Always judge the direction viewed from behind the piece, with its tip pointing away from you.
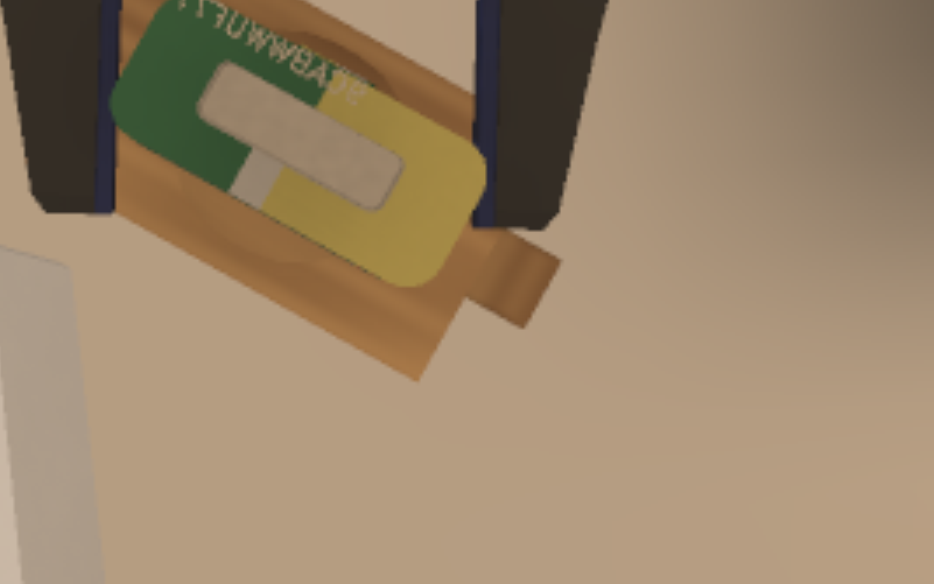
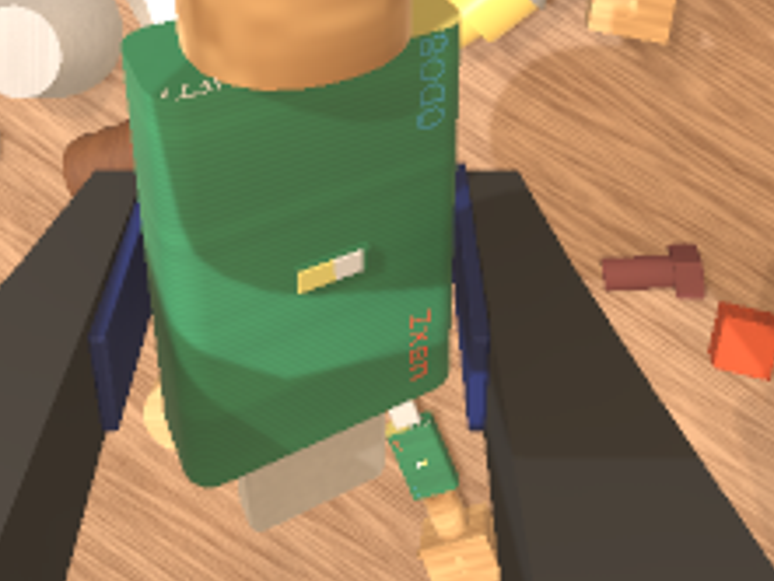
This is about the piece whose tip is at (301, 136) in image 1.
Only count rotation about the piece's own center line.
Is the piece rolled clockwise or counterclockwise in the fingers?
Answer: Counterclockwise
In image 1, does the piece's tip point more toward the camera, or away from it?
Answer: Toward
